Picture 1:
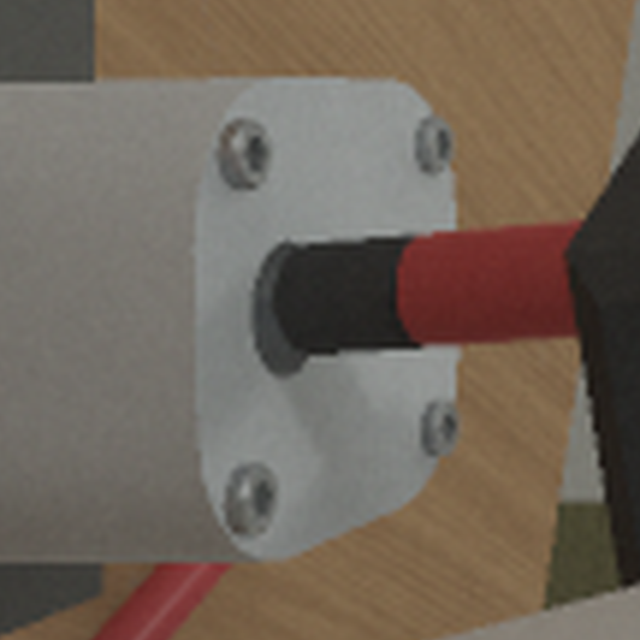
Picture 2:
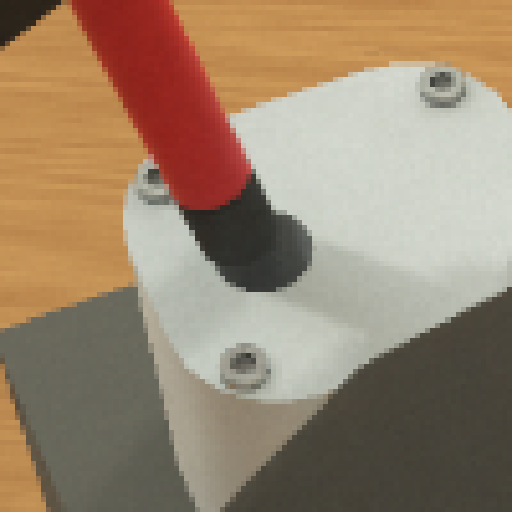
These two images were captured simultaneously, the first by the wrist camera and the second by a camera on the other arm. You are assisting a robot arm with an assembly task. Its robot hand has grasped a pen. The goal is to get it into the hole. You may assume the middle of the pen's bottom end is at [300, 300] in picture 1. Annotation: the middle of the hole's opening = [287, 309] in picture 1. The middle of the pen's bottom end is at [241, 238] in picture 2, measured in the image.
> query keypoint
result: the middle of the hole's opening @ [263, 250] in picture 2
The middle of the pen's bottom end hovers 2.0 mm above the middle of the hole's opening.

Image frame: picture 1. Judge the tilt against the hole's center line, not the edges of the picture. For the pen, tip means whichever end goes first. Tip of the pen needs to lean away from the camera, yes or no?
No

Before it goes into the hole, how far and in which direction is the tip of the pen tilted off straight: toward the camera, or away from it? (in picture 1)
11° away from the camera

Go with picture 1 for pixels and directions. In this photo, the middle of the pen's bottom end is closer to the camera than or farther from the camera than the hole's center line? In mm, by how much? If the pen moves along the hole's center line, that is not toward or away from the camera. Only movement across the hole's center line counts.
2 mm closer

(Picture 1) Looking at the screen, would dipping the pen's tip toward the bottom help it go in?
No
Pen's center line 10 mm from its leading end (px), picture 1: [420, 290]
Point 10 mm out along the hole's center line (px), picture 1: [418, 307]
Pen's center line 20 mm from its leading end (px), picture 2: [179, 117]
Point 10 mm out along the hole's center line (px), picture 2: [253, 191]
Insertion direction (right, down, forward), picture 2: [-0.04, 0.49, 0.87]
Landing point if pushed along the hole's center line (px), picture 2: [243, 250]
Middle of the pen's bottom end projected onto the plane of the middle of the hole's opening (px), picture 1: [274, 300]
